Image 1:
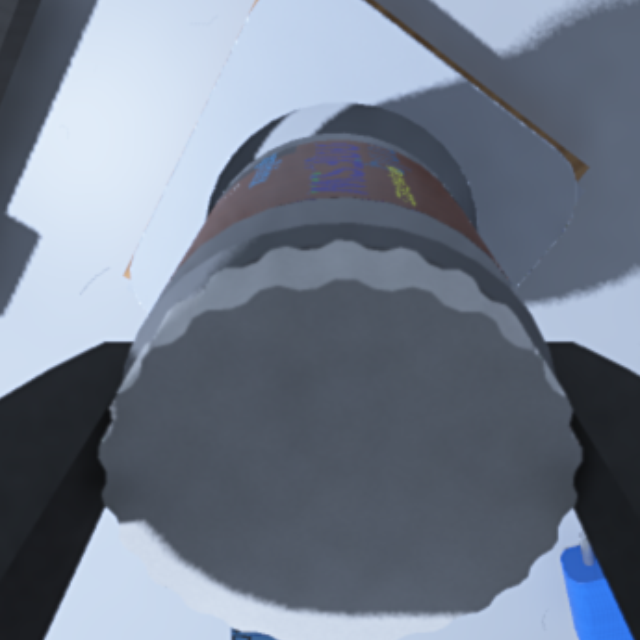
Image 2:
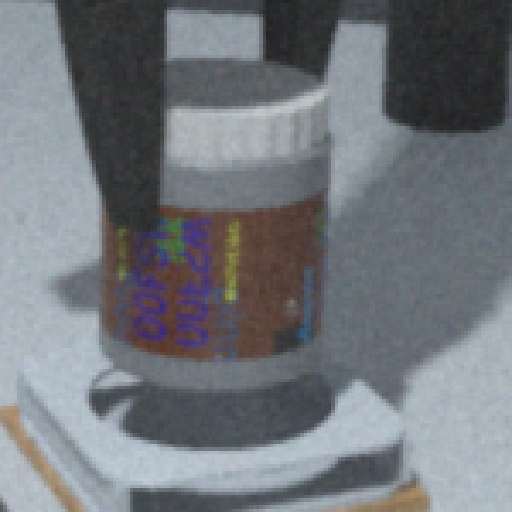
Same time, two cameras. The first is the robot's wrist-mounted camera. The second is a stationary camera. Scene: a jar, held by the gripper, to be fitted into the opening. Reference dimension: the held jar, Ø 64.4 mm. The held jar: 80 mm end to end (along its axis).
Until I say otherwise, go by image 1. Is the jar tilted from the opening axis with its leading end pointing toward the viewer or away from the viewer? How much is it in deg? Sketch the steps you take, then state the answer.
If it were straight, the jar would be seen about 21° from end-on
It's seen about 21° from end-on
Its rear end leans 21 - 21 = 0°
Answer: 0°
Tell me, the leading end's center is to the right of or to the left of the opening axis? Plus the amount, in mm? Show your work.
Leading end at [337, 272], opening at [341, 251]
Gap along the axis ≈ 15.0 mm
Pushed straight in, it lands at [337, 251]
Its miss has a component of 4.7 px to the left
Scale that way ≈ 3.76 px/mm
Offset = 4.7 / 3.76 = 1.3 mm
Answer: left, 1.3 mm
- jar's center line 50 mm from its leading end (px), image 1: [338, 380]
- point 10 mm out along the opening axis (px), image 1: [342, 265]
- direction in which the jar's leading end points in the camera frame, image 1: [-0.01, -0.52, 0.85]
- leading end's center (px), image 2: [210, 350]
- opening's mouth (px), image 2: [212, 396]
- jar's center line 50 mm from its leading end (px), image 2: [216, 186]
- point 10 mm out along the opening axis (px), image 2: [213, 364]
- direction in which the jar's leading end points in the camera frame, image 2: [-0.05, 0.96, 0.28]
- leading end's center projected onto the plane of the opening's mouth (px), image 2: [209, 397]
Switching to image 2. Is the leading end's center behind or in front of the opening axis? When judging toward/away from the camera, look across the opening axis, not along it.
in front
